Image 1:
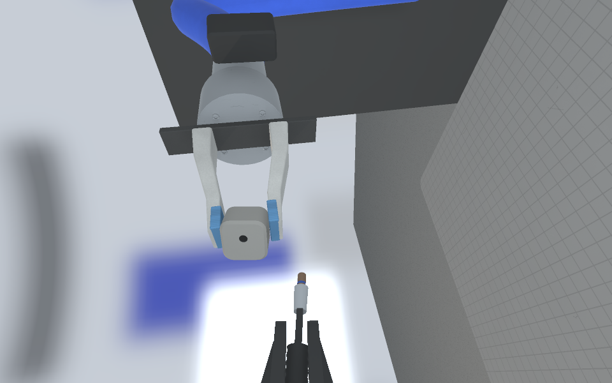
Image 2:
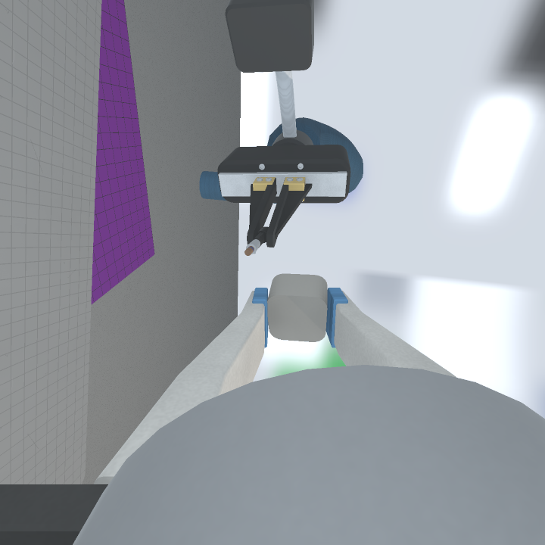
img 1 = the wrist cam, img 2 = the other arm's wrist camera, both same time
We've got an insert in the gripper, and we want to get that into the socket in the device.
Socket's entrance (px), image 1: (243, 238)
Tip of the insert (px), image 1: (301, 274)
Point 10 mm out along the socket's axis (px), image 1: (240, 250)
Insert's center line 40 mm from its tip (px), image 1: (296, 374)
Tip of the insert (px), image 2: (247, 252)
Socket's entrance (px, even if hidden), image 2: (299, 291)
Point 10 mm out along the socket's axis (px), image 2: (301, 278)
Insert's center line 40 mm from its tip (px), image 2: (265, 233)
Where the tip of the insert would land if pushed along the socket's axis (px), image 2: (234, 285)
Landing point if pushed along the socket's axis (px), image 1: (301, 236)

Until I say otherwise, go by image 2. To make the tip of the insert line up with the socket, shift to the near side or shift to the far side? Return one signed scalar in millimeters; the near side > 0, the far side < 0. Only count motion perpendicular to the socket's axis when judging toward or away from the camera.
+7.0

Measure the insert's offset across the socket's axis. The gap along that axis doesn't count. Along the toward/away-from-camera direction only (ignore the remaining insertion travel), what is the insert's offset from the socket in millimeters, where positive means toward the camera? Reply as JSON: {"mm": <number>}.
{"mm": -7.0}

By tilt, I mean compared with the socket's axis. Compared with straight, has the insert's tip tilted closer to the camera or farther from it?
Closer to the camera.

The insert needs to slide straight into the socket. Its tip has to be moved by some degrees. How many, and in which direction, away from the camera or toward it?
12 degrees, away from the camera.

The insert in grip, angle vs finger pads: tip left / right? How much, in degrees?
Left, 3 deg

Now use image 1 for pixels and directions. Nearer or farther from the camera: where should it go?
farther

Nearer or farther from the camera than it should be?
nearer
